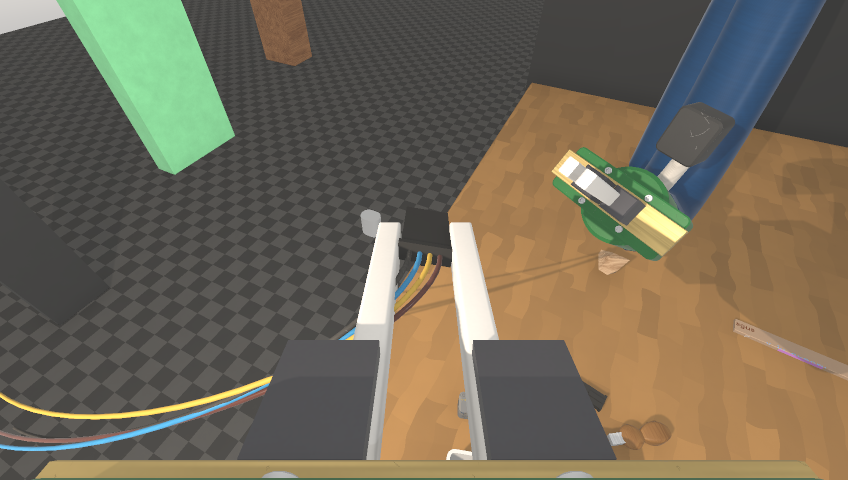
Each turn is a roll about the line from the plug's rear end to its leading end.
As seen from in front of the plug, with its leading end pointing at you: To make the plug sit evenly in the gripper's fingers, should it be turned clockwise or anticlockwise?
clockwise

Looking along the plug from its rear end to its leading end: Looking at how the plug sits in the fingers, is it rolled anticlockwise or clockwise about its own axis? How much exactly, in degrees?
clockwise, 10°

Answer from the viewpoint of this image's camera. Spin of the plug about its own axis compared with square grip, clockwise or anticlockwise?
clockwise

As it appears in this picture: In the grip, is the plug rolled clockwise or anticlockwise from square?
clockwise
